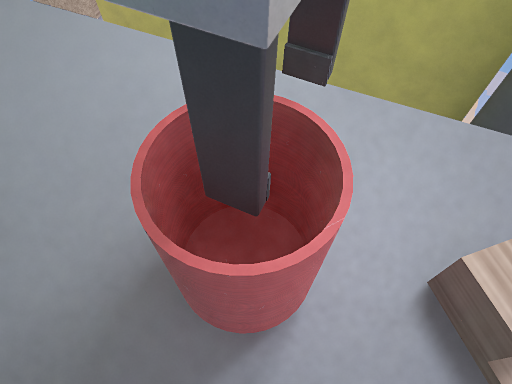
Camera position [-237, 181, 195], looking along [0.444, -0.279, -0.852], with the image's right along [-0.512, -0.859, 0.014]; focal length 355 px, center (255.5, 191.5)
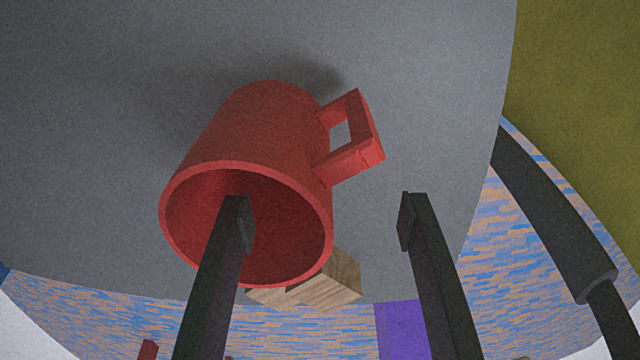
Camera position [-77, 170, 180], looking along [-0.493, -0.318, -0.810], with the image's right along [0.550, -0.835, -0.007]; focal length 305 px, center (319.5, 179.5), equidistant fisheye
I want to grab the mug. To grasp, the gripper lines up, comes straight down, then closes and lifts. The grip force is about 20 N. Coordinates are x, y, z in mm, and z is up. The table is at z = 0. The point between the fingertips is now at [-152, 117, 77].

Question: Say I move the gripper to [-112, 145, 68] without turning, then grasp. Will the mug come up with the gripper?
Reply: No

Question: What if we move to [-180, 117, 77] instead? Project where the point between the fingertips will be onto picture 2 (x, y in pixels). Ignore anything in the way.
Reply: [295, 244]

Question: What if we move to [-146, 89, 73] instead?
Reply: [381, 220]
